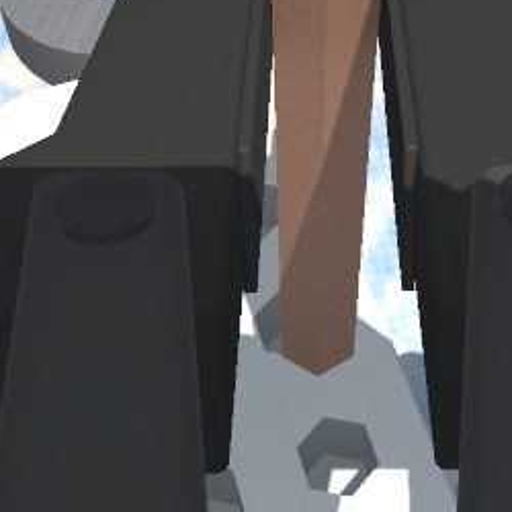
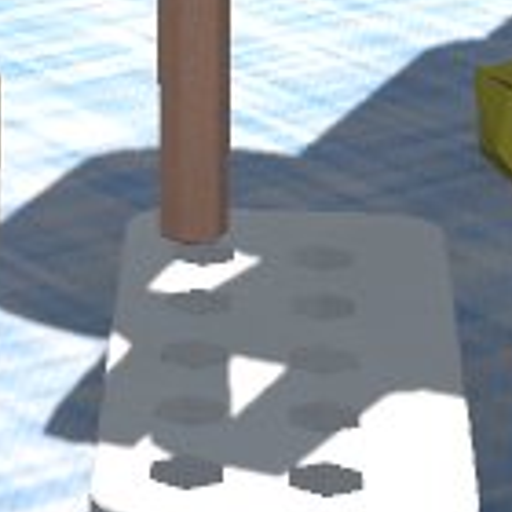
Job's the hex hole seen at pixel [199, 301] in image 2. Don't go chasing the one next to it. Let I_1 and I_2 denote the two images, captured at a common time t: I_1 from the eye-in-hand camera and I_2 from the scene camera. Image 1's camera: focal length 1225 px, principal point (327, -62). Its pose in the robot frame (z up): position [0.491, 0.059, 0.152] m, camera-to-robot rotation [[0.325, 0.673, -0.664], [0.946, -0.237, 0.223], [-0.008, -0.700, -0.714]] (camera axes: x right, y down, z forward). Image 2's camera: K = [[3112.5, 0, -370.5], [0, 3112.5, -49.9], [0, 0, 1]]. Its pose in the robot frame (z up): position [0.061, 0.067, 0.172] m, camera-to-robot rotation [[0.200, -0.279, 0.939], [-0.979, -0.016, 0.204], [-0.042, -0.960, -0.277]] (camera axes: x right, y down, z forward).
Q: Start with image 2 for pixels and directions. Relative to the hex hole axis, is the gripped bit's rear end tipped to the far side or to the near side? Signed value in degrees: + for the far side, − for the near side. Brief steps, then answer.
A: If it were straight, the gripped bit would be seen about 69° from end-on
It's seen about 71° from end-on
Its rear end leans 71 - 69 = 2° to the far side, so its tip points to the near side
Final answer: 2
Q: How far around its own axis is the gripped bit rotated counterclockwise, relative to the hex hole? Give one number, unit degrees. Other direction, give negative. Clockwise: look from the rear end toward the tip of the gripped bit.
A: -18
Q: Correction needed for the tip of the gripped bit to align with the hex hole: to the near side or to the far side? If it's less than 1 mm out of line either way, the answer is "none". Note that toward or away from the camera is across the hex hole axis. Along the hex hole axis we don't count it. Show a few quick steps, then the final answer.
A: Image 2: tip at (193, 235), hex hole at (199, 301)
Image 1: tip at (317, 338), hex hole at (337, 455)
Let g be the gap along the axis, d the offset away from image 2's camera, and s the offset to the right in image 2
s ≈ -0.7 mm
In image 2 it looks 8.3 mm out along the axis: 0.92 g + 0.38 d = 8.3
In image 1 it looks 11.8 mm out along the axis: 0.37 g - 0.87 d - 0.33 s = 11.8
Solving: g = 12.3 mm, d = -8.0 mm
Final answer: far side
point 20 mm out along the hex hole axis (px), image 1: (337, 376)
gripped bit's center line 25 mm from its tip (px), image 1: (320, 224)
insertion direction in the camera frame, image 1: [0.01, 0.70, 0.71]
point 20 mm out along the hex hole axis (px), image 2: (200, 156)
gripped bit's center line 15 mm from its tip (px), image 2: (193, 120)
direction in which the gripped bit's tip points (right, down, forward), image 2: [0.04, 0.97, 0.23]
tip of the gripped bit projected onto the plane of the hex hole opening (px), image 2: (193, 326)
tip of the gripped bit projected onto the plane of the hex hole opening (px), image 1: (319, 388)
